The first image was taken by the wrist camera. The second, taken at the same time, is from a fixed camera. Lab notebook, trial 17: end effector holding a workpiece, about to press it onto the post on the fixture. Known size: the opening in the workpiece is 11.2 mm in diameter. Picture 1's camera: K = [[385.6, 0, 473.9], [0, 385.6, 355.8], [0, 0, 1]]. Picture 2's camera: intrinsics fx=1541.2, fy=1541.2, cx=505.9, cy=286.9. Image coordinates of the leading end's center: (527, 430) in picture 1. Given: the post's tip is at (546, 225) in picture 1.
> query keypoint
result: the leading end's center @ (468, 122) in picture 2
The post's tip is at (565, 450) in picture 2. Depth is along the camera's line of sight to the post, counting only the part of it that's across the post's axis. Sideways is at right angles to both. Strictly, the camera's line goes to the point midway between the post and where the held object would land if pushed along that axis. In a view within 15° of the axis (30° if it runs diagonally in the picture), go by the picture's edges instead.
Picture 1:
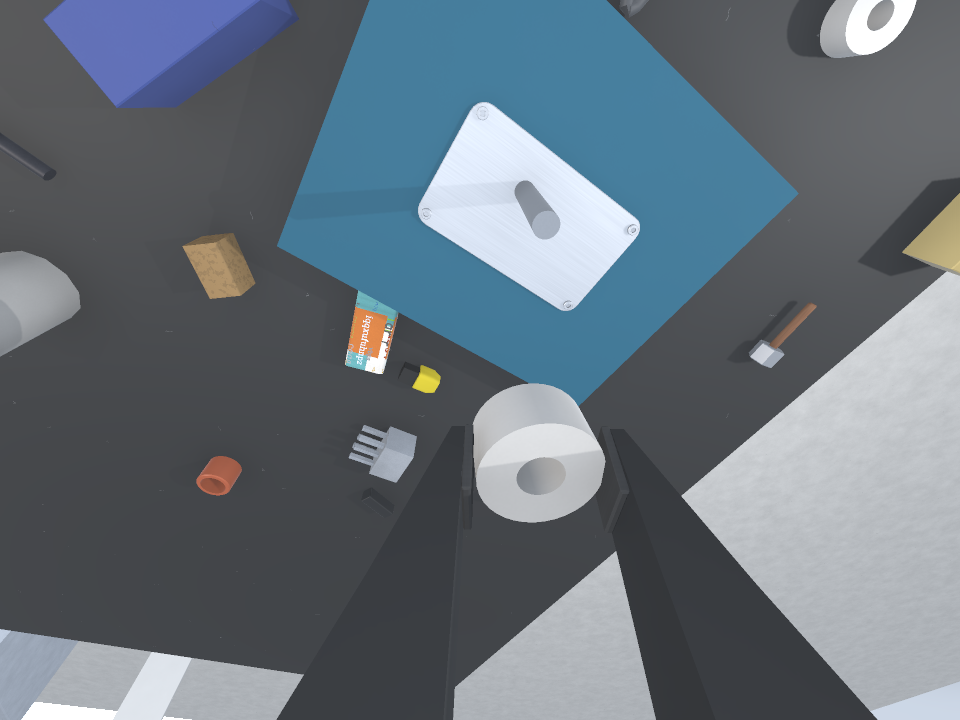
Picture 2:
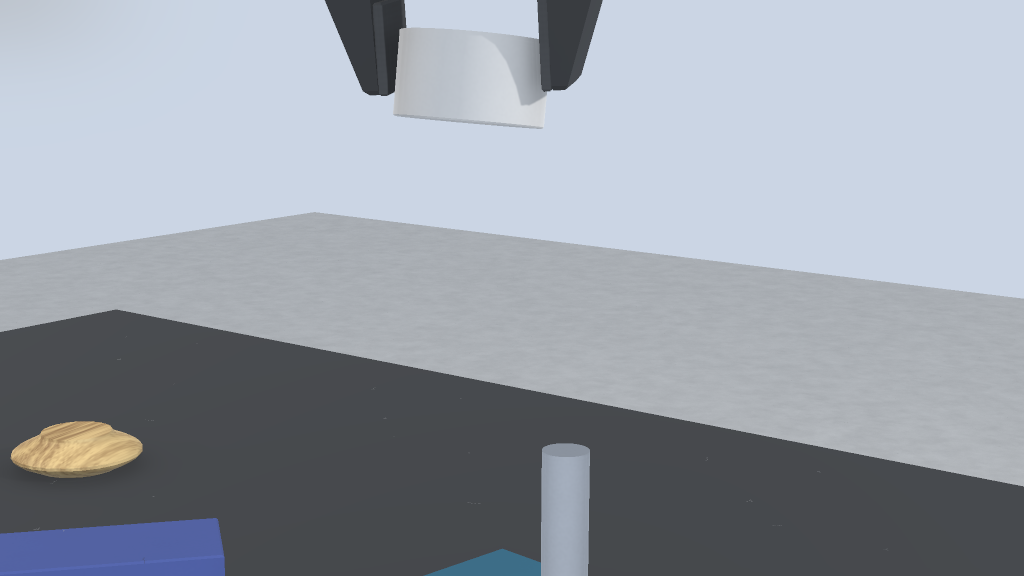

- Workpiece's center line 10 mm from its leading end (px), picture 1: (535, 456)
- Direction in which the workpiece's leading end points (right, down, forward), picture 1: [-0.07, -0.45, 0.89]
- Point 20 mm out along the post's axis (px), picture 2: (566, 361)
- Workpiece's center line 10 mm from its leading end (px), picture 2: (472, 70)
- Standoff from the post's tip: 75 mm
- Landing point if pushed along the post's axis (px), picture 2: (468, 492)
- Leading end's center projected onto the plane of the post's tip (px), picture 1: (504, 306)
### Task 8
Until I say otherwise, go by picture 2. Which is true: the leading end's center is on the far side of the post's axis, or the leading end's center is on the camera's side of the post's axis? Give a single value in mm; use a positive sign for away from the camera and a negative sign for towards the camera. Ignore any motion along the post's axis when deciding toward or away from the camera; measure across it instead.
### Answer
-30
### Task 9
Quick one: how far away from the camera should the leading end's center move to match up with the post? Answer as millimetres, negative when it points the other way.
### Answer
30
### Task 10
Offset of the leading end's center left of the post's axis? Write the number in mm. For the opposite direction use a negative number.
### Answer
21
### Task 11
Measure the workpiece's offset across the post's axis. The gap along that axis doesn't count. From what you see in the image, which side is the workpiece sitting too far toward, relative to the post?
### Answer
The left
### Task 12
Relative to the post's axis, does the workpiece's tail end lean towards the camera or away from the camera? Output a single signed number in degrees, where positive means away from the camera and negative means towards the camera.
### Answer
6
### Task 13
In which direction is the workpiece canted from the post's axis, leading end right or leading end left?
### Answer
Left
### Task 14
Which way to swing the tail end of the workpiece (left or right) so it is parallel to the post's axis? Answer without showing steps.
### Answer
Left
